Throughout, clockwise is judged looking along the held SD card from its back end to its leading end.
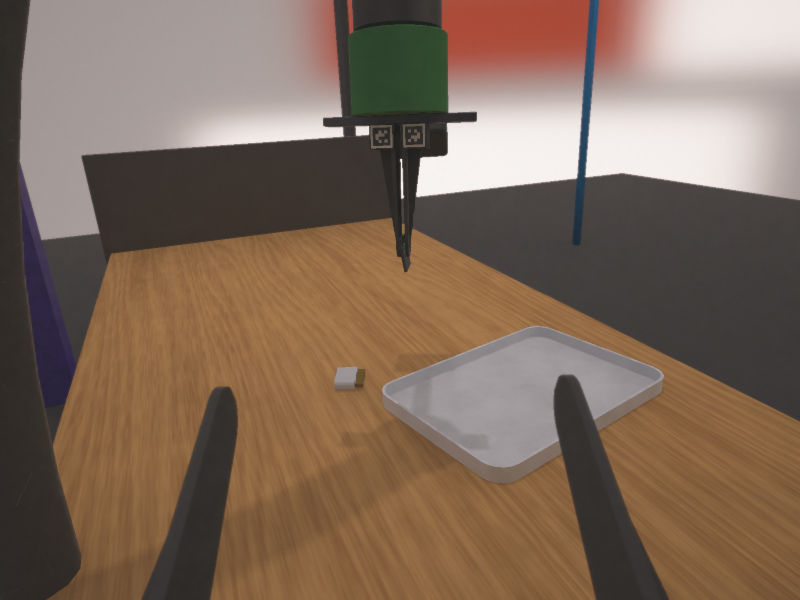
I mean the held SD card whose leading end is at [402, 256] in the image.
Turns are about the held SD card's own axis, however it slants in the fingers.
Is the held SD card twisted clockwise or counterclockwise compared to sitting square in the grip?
Clockwise
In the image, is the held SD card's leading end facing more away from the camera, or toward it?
Toward
